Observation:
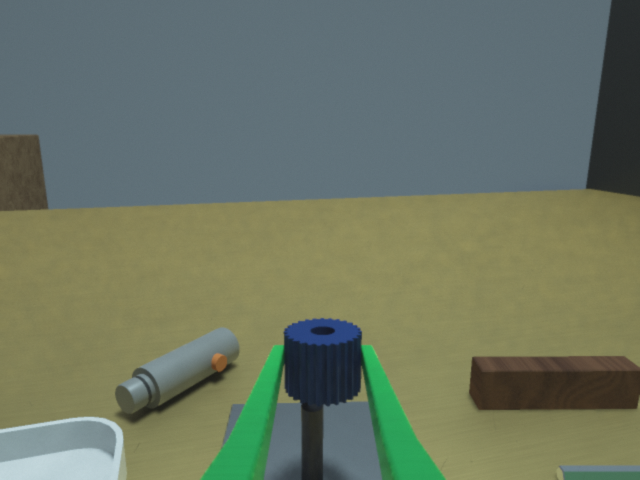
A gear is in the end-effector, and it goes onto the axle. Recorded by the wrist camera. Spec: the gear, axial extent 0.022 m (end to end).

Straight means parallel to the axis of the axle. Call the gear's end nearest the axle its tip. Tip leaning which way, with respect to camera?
Toward the camera.
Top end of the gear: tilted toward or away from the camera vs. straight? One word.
away
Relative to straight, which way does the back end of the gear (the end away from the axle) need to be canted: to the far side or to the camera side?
Camera side
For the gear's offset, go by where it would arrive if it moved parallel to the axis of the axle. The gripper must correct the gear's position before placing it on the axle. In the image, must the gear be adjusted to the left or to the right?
To the left
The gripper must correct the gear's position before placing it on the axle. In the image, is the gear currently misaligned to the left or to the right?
To the right
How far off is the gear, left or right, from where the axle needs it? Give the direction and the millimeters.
3.9 mm right
